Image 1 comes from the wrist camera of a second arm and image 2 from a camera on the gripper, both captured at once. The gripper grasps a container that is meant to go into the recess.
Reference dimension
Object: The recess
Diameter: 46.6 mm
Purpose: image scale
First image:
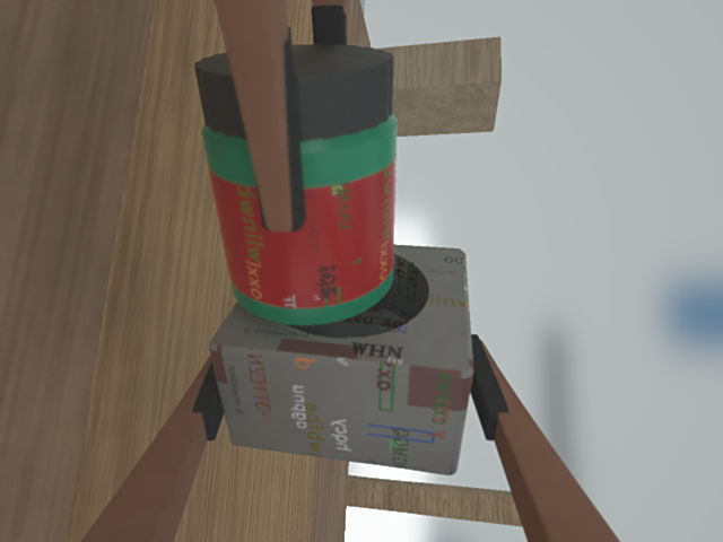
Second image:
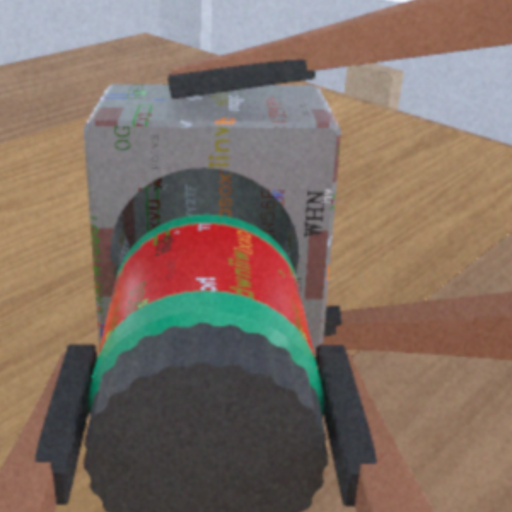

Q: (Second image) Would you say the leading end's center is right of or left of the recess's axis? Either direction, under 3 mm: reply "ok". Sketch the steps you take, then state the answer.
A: Leading end at (206, 294), recess at (204, 256)
Gap along the axis ≈ 1.5 mm
Pushed straight in, it lands at (206, 291)
Its miss has a component of 3.6 px right
Scale that way ≈ 4.01 px/mm
Offset = 3.6 / 4.01 = 0.9 mm
Final answer: ok
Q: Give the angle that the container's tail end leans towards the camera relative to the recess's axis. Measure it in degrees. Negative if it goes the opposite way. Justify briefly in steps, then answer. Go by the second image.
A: If it were straight, the container would be seen about 30° from end-on
It's seen about 30° from end-on
Its tail end leans 30 - 30 = 0°
Final answer: 0
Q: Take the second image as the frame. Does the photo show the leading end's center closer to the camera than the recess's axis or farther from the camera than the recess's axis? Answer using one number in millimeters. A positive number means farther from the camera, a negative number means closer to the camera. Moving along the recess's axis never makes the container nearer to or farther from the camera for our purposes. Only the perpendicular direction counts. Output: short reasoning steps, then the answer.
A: The second image: leading end at (206, 294), recess at (204, 256)
The first image: leading end at (313, 279), recess at (347, 285)
Let g be the gap along the axis, d the offset away from the second image's camera, and s the offset to the right in the second image
s ≈ 0.9 mm
In the second image it looks 9.3 mm out along the axis: 0.45 g + 0.89 d = 9.3
In the first image it looks 1.9 mm out along the axis: 0.83 g + 0.12 d - 0.54 s = 1.9
Solving: g = 1.5 mm, d = 9.7 mm
Final answer: 9.7
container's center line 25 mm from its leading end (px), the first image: (306, 199)
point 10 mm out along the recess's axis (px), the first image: (346, 255)
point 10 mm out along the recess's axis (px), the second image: (203, 276)
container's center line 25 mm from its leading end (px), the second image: (206, 352)
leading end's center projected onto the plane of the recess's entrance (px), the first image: (313, 283)
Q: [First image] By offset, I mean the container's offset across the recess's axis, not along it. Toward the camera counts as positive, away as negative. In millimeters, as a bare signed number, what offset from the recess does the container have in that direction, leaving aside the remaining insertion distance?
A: -1.7
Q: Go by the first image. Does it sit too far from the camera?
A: Yes.
